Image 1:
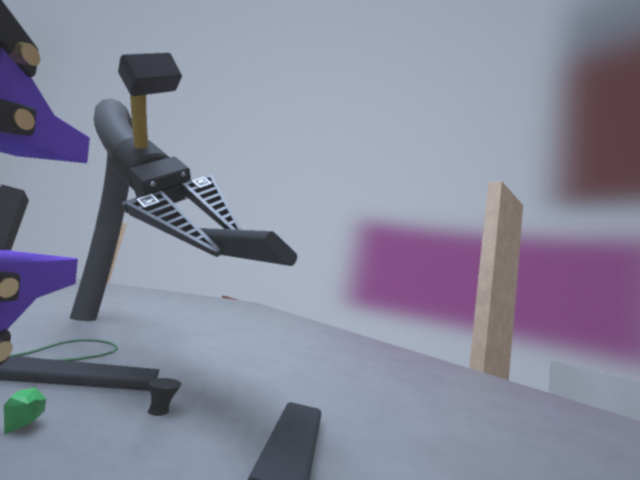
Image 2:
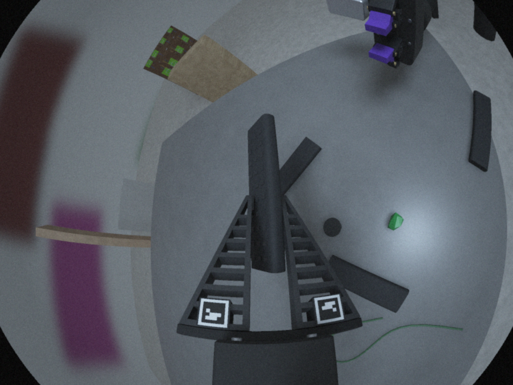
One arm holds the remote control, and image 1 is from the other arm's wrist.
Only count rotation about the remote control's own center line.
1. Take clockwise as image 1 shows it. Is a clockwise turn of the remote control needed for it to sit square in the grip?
yes

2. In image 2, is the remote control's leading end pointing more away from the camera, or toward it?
away

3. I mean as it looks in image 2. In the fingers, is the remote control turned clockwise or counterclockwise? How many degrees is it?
clockwise, 29°
